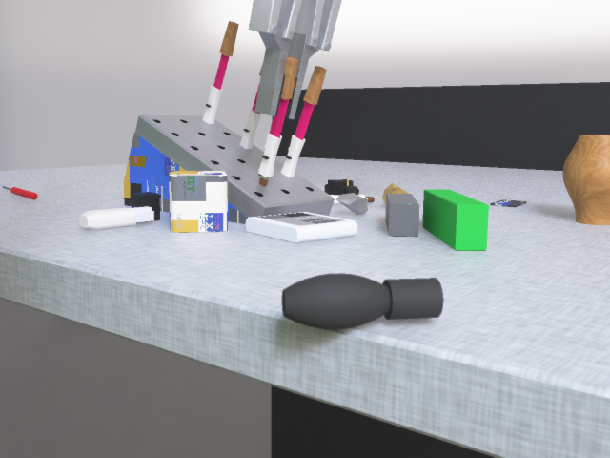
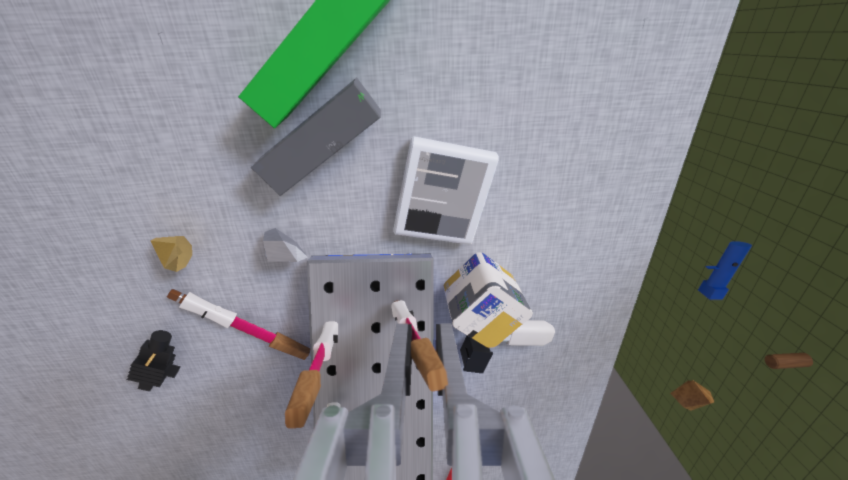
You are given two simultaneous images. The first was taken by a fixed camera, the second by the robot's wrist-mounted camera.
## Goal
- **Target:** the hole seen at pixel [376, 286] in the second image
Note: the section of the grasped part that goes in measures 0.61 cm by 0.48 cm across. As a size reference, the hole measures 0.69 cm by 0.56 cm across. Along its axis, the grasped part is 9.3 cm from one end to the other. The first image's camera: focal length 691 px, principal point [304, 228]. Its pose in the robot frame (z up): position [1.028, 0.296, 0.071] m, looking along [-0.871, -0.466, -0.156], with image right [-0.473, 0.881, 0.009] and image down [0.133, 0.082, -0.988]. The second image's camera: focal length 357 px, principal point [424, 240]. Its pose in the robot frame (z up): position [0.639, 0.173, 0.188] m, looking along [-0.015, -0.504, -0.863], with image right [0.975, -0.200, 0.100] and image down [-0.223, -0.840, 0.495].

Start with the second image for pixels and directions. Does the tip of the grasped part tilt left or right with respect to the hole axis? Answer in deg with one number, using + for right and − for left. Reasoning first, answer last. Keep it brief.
Tip at [396, 305]
50 mm back along its center line: [413, 335]
If it were straight, that would be at [400, 338]
The difference has a component of 12.7 px right
At about 2.25 px/mm, that's 12.7 / 2.25 = 5.6 mm
Its back end leans asin(5.6 / 50) = 6° that way, so its tip points left
=> -6
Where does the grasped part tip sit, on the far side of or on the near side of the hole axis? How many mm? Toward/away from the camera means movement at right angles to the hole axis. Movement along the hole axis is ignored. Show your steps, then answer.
The second image: tip at [396, 305], hole at [376, 286]
The first image: tip at [262, 184], hole at [285, 191]
Let g be the gap along the axis, d the offset away from the second image's camera, and s the offset to the right in the second image
s ≈ 11.8 mm
In the second image it looks 9.9 mm out along the axis: 0.25 g + 0.96 d - 0.11 s = 9.9
In the first image it looks -0.3 mm out along the axis: 0.93 g + 0.23 d - 0.28 s = -0.3
Solving: g = 0.4 mm, d = 11.6 mm
=> Far side, 11.6 mm
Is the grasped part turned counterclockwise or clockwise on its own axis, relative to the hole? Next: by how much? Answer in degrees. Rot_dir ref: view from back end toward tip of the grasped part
Counterclockwise, 8 degrees
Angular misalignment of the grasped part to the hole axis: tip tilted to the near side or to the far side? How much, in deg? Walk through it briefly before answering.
Tip at [396, 305]
50 mm back along its center line: [413, 335]
If it were straight, that would be at [400, 338]
The difference has a component of 2.9 px to the near side
At about 2.16 px/mm, that's 2.9 / 2.16 = 1.3 mm
Its back end leans asin(1.3 / 50) = 1° that way, so its tip points to the far side
=> Far side, 1 degree
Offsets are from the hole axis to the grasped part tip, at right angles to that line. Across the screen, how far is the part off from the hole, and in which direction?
11.8 mm to the right
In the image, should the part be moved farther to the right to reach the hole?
No
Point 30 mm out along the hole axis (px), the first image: [297, 153]
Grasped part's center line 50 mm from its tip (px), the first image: [278, 120]
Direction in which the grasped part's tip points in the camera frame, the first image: [-0.24, 0.84, 0.50]
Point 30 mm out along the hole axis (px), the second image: [374, 301]
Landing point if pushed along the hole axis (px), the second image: [396, 304]
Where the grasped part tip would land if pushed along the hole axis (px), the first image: [262, 185]
